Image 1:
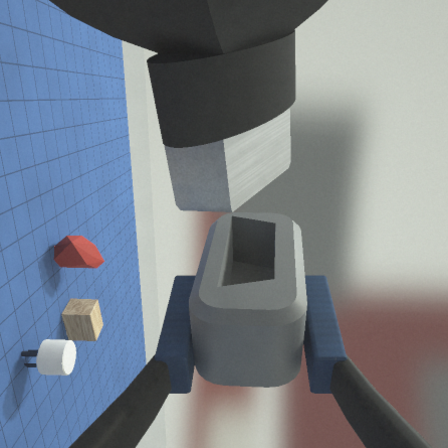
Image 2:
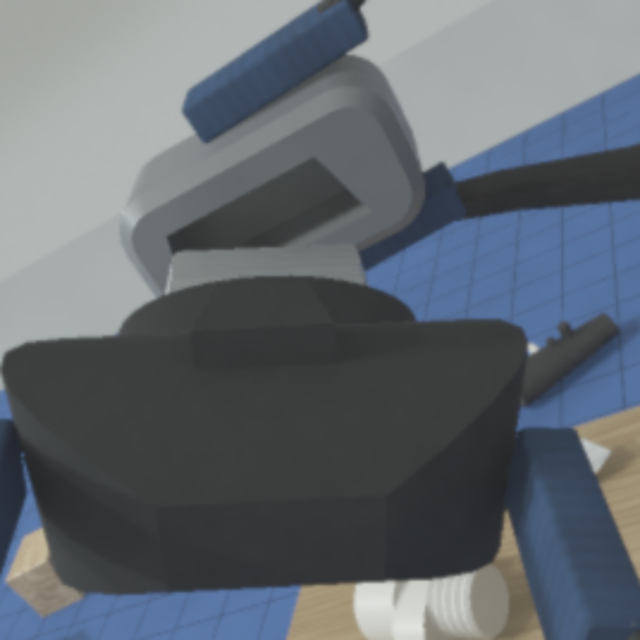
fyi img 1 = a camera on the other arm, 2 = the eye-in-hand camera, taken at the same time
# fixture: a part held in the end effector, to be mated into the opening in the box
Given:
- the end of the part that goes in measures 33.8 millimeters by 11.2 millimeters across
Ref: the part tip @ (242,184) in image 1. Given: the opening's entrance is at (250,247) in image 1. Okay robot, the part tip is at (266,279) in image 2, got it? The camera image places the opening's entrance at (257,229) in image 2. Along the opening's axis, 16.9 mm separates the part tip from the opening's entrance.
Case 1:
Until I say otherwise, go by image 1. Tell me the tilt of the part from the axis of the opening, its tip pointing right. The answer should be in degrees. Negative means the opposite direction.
4
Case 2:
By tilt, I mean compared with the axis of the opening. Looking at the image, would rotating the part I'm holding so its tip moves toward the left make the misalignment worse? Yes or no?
No
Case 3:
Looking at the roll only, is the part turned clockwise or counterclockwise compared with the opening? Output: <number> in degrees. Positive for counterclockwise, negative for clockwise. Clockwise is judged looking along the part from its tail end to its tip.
-27
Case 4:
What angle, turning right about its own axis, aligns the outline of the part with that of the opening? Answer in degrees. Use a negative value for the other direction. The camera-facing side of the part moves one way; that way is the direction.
27
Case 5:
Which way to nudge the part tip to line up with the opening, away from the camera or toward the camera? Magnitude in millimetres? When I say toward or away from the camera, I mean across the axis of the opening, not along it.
away, 1 mm
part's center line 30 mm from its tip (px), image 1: (228,28)
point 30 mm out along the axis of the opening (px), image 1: (250,122)
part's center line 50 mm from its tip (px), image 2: (272,497)
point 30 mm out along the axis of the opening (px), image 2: (248,315)
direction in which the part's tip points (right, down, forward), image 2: [-0.04, -0.65, 0.76]
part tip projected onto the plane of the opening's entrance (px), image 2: (270,233)
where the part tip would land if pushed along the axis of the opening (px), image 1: (243,250)
